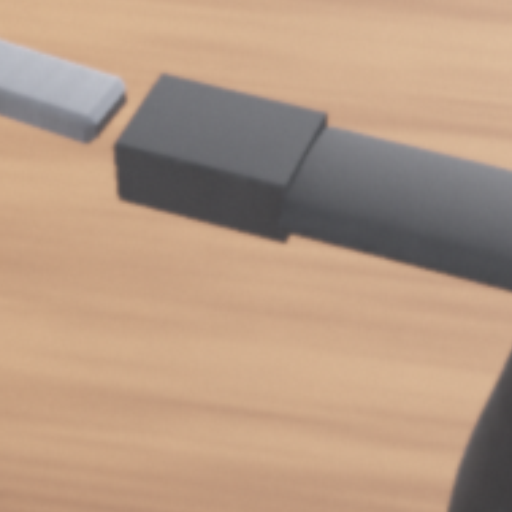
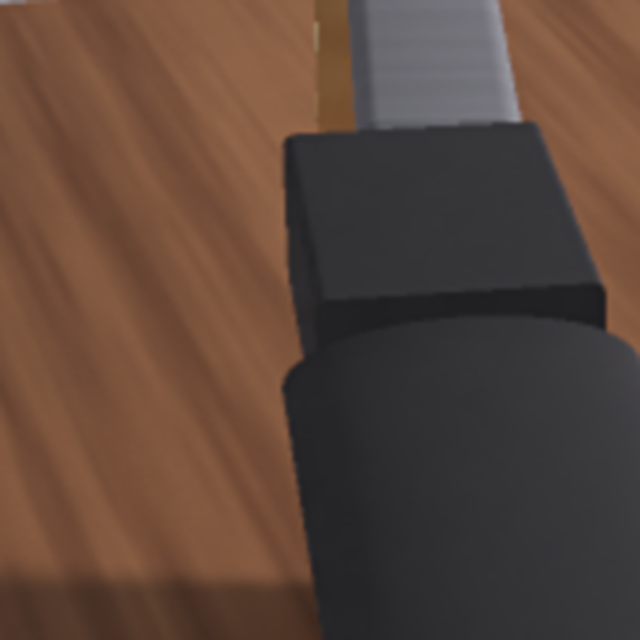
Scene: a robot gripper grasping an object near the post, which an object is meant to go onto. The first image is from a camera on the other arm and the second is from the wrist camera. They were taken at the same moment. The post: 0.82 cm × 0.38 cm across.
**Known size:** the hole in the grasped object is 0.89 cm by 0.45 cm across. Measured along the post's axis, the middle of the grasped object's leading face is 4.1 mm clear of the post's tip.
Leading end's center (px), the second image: (412, 201)
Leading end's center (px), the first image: (139, 135)
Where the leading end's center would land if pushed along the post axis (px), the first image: (104, 124)
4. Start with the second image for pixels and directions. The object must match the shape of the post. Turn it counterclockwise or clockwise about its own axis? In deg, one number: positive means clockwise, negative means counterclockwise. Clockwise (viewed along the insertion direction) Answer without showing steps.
0.6
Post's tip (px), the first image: (111, 113)
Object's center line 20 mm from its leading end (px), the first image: (322, 181)
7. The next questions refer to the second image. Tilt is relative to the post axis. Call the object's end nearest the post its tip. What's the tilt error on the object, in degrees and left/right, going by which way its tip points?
4.3° left
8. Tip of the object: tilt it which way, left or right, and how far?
4.3° to the right
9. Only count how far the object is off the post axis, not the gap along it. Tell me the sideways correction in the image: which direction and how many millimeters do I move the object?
Right, 1.6 mm
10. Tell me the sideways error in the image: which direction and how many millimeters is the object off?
Left, 1.6 mm
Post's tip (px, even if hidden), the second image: (441, 163)
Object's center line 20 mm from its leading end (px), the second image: (467, 394)
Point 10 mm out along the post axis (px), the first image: (197, 141)
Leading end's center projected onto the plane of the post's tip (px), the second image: (409, 166)
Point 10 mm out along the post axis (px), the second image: (452, 252)
